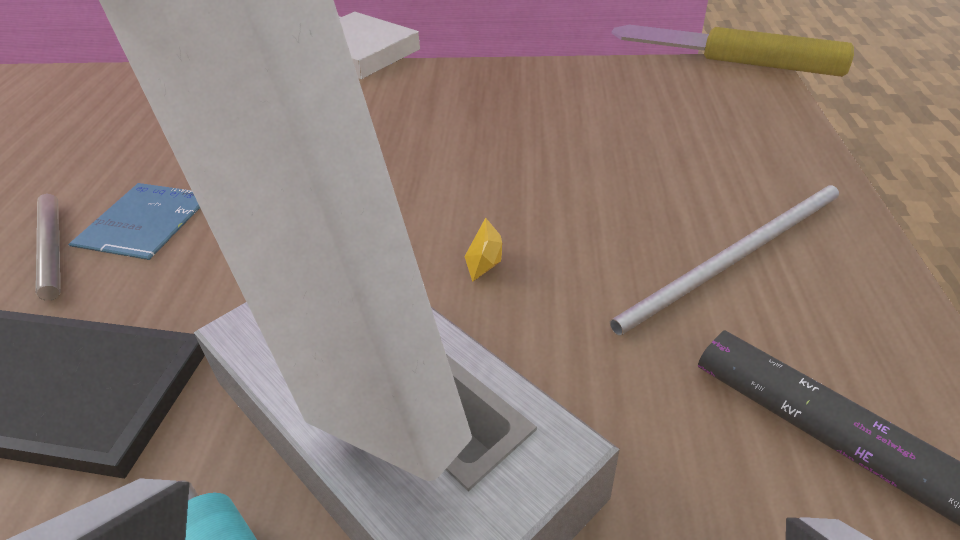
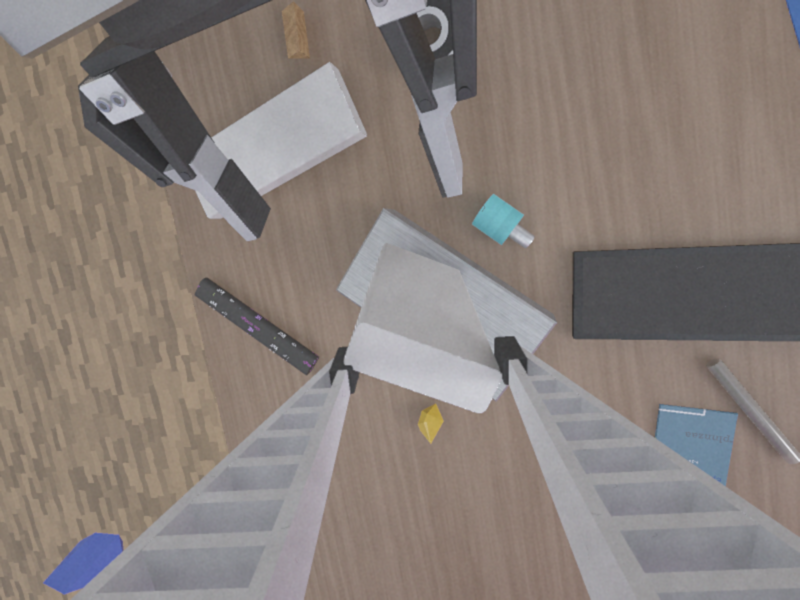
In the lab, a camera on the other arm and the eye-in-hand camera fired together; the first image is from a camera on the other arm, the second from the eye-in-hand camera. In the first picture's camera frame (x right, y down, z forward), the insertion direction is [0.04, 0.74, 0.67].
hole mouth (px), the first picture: (432, 394)
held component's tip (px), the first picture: (383, 427)
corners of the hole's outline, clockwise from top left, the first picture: (357, 364), (402, 333), (515, 426), (468, 467)
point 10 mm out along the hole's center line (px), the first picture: (428, 371)
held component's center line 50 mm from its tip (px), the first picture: (310, 249)
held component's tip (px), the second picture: (418, 268)
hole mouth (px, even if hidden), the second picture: (414, 301)
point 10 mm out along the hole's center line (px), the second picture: (410, 304)
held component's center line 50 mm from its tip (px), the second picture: (419, 296)
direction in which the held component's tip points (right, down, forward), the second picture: [0.03, -0.31, 0.95]
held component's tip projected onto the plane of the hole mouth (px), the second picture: (422, 266)
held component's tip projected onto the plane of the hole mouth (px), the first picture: (390, 455)

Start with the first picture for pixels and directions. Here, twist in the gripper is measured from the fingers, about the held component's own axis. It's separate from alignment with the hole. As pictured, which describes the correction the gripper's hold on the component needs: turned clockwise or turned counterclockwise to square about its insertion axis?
It needs to be turned counterclockwise.

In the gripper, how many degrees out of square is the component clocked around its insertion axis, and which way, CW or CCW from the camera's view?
25° CW

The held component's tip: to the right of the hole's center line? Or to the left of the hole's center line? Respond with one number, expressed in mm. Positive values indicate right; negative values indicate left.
-13.7

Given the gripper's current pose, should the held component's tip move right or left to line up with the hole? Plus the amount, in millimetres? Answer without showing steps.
right, 13.7 mm

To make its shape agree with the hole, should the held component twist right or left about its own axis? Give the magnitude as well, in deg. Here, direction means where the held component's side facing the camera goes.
left, 11°

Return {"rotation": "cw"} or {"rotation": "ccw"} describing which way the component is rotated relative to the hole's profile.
{"rotation": "ccw"}

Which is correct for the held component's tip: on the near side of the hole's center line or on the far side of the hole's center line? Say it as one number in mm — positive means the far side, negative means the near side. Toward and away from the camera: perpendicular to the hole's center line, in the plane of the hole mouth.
-16.1

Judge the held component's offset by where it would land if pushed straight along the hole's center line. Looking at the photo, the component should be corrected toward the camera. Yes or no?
No

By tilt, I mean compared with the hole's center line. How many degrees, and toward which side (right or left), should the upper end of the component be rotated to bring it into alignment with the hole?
7° to the right

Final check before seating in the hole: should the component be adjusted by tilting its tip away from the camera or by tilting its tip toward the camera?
It should be adjusted by tilting its tip 14° away from the camera.

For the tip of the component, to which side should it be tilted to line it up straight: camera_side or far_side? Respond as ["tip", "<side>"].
["tip", "far_side"]

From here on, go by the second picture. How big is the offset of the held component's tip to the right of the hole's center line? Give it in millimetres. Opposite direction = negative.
4.8

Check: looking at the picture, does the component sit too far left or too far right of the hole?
Too far right

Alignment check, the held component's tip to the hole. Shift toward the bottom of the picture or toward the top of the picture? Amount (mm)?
down, 20.6 mm
